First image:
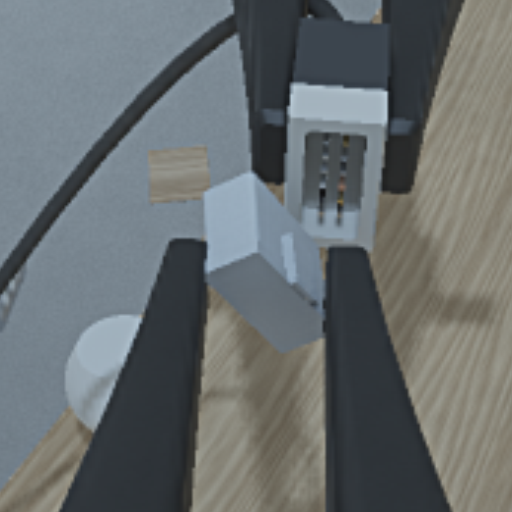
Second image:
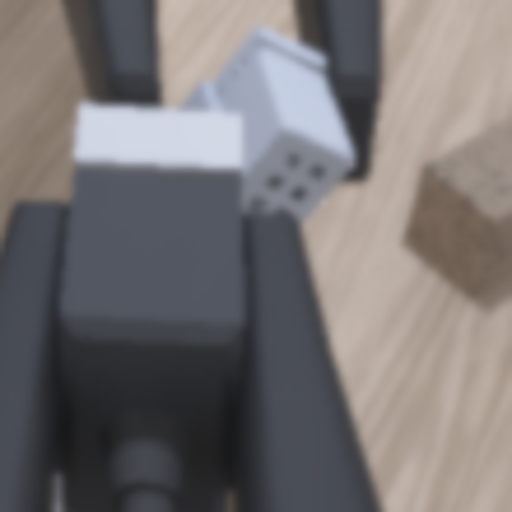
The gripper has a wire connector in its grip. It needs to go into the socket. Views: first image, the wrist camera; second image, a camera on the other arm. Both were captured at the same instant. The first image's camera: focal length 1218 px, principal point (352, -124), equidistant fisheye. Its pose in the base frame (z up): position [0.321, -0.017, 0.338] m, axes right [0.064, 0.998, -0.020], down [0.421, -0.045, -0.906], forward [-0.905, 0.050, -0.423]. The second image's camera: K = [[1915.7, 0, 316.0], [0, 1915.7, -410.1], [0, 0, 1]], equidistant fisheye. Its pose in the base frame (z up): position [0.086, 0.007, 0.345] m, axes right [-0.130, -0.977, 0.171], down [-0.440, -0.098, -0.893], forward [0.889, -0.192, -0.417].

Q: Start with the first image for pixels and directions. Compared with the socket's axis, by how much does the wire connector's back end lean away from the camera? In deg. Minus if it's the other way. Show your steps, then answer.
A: Leading end at (262, 219)
10 mm back along its center line: (267, 278)
If it were straight, that would be at (254, 272)
The difference has a component of 4.7 px further from the camera
At about 5.58 px/mm, that's 4.7 / 5.58 = 0.8 mm
Its back end leans asin(0.8 / 10) = 5° that way, so its leading end points nearer to the camera
So: 5
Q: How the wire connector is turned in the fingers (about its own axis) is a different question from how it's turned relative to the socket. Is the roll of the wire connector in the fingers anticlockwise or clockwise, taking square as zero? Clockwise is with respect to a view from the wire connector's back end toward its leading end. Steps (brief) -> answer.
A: Across its leading end, its midline runs from (237, 230) to (287, 208)
Square in the fingers, that would run from (233, 220) to (290, 218)
So it's rolled about 32° anticlockwise
So: anticlockwise
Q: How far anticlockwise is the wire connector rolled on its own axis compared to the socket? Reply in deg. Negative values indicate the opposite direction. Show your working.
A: Across its leading end, its midline runs from (237, 230) to (287, 208)
Matched to the socket, that would run from (233, 220) to (290, 218)
So it's rolled about 32° anticlockwise
So: 32
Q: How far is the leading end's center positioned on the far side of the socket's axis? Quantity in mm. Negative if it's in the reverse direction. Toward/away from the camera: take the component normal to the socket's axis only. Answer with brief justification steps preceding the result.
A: The first image: leading end at (262, 219), socket at (332, 187)
The second image: leading end at (261, 219), socket at (156, 213)
Let g be the gap along the axis, d the offset away from the first image's camera, and s the offset to the right in the first image
s ≈ -8.6 mm
In the first image it looks 5.0 mm out along the axis: 0.65 g + 0.76 d + 0.03 s = 5.0
In the second image it looks -0.1 mm out along the axis: 0.69 g - 0.73 d - 0.03 s = -0.1
Solving: g = 3.6 mm, d = 3.9 mm
So: 3.9
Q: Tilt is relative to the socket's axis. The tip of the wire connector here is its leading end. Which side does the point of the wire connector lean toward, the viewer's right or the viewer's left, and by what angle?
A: The viewer's left, 10°
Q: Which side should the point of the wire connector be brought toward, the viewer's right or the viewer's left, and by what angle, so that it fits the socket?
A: The viewer's right, 10°
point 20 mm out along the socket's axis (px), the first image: (324, 295)
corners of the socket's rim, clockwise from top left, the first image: (305, 130), (367, 135), (357, 240), (299, 235)
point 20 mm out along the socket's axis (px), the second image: (163, 60)
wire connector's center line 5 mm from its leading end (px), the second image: (250, 184)
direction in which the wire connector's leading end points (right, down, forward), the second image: [0.21, 0.34, -0.92]
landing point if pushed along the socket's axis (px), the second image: (261, 249)
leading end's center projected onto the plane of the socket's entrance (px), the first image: (264, 201)
